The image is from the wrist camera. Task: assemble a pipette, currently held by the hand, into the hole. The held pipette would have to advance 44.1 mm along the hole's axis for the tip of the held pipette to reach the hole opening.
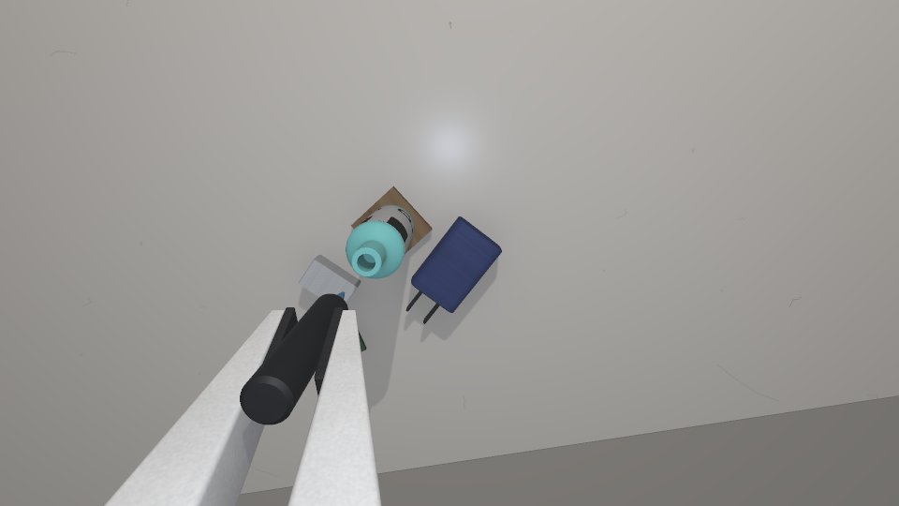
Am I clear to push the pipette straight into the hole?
Yes. It's lined up and straight, so guide it straight in.
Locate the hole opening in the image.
[366, 262]
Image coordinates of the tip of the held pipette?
[343, 293]
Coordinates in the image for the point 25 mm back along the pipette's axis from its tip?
[323, 320]
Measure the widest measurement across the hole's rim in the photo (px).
19
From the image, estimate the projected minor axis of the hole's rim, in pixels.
18
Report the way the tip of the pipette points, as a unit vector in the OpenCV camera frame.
[0.00, -0.22, 0.98]
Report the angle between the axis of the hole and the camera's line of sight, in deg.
16
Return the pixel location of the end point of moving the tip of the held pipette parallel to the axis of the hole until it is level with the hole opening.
[365, 262]
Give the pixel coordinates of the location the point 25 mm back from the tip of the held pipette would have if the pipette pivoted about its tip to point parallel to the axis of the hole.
[323, 319]
